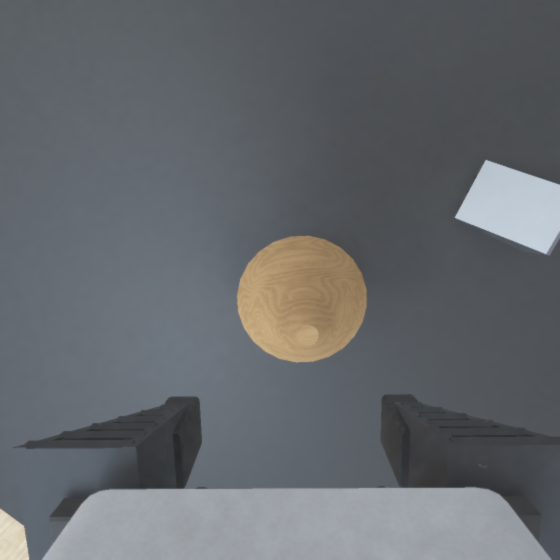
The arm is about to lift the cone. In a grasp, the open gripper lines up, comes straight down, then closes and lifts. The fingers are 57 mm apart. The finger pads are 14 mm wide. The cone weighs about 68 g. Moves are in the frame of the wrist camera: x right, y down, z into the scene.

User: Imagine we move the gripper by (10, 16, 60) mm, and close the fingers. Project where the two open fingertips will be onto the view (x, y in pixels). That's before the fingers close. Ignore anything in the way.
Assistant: (248, 407) and (367, 406)

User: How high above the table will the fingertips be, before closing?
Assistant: 50 mm

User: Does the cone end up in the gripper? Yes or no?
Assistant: No
